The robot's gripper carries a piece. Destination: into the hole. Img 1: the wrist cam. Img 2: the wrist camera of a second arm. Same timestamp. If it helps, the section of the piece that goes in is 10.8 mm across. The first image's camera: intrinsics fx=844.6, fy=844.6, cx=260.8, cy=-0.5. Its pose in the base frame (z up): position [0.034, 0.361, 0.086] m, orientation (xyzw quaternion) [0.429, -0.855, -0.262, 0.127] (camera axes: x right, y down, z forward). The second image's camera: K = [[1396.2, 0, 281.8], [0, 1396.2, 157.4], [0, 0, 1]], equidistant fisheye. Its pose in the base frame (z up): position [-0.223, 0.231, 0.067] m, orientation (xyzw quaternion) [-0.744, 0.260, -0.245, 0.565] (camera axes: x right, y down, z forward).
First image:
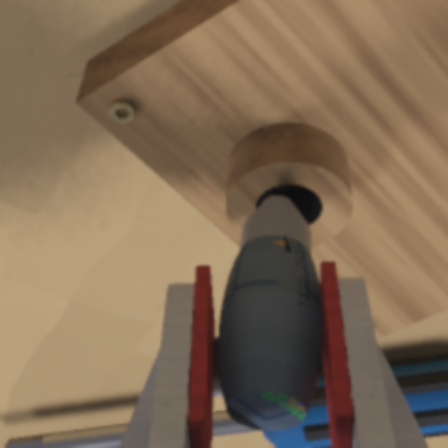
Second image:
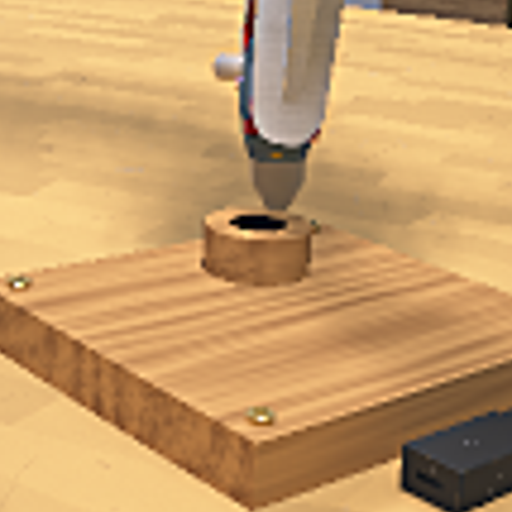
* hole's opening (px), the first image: [289, 207]
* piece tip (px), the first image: [278, 205]
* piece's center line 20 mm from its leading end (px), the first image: [271, 319]
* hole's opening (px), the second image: [258, 223]
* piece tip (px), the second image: [277, 207]
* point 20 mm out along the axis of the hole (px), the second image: [265, 121]
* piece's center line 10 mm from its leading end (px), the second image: [277, 156]
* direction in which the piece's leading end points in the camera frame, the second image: [0.00, 0.98, 0.19]
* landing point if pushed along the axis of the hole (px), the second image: [276, 221]
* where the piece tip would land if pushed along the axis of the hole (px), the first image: [278, 192]
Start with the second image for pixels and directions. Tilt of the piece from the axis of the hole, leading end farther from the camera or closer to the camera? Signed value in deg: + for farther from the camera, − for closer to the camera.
-3
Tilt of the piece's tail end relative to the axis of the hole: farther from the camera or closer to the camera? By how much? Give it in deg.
3° farther
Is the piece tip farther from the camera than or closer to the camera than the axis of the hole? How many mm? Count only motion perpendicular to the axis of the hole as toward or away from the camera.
2.2 mm farther
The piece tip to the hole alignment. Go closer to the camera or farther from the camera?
closer
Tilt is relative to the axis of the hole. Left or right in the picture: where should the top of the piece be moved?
Right
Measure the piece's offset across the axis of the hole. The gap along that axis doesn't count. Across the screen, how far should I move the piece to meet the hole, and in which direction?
3.5 mm to the left
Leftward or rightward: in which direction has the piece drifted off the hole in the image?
Rightward
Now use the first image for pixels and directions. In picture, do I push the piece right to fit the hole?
Yes
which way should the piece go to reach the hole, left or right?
right
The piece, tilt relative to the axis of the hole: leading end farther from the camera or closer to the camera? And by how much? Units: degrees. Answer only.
4° closer
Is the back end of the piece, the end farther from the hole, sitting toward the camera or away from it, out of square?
Away from it
